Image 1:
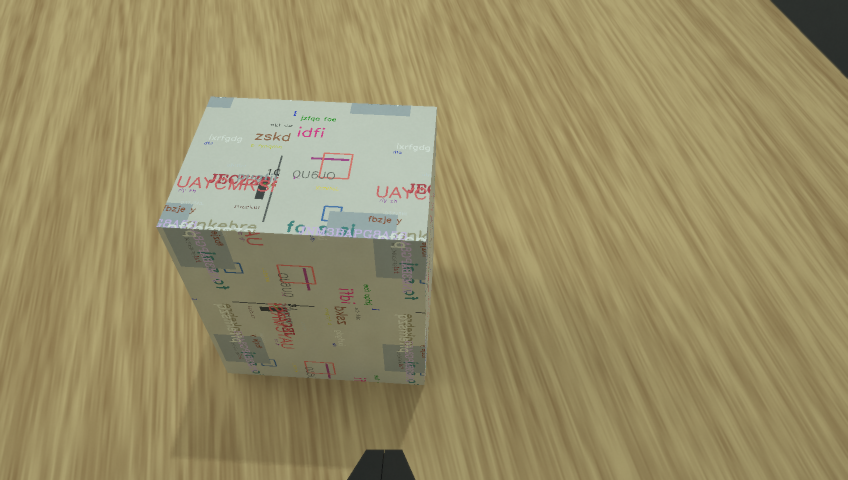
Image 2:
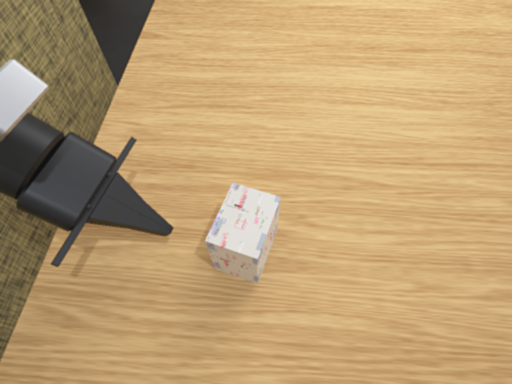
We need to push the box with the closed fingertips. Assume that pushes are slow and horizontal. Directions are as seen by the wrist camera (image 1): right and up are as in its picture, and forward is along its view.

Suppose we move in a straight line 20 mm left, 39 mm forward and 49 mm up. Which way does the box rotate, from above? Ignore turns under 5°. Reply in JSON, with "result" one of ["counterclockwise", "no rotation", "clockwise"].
{"result": "no rotation"}

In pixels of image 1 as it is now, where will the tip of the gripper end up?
[324, 254]

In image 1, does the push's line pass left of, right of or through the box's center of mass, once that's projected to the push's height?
Through it
